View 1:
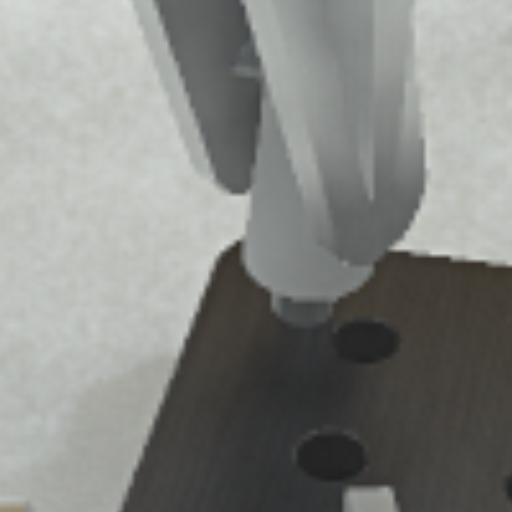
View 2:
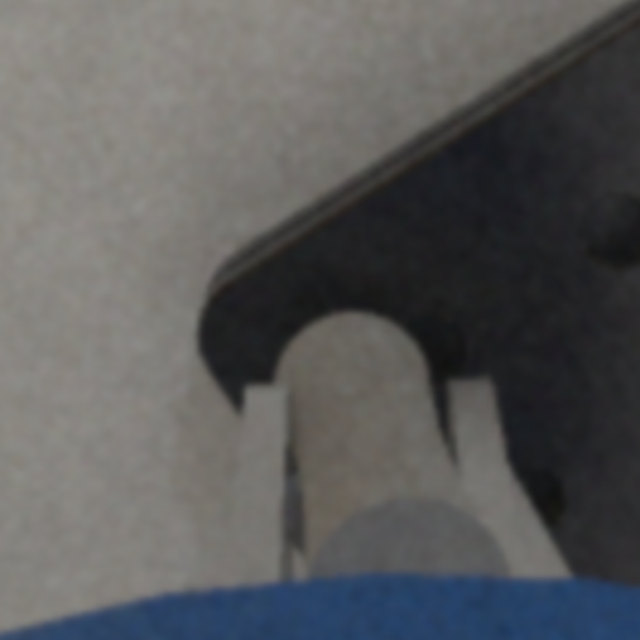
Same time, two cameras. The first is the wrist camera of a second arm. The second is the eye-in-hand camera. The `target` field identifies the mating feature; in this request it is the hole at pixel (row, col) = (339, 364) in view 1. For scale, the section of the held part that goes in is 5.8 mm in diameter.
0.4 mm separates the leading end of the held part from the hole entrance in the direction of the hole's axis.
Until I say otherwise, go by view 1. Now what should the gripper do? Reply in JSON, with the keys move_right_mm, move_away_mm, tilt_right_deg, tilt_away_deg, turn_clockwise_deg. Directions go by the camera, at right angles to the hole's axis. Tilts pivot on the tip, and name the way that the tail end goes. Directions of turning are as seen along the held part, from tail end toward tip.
{"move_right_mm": 6.0, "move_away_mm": -4.2, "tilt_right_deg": -4, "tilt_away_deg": 2, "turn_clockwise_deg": 0}
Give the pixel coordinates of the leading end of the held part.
[303, 307]
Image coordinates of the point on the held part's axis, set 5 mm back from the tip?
[307, 269]
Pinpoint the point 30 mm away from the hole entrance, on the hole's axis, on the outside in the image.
[374, 78]
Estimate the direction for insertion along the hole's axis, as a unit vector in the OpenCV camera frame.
[0.02, 0.75, 0.66]
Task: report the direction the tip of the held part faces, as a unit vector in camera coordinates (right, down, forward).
[-0.04, 0.72, 0.70]
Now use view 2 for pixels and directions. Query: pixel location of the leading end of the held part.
[345, 366]
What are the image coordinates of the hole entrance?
[430, 352]
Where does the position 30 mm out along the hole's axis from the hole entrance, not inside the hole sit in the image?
[446, 467]
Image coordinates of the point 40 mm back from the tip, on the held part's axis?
[390, 527]
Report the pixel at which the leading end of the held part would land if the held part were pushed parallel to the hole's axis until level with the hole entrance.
[345, 364]
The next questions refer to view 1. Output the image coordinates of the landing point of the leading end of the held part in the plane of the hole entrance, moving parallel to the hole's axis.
[303, 310]
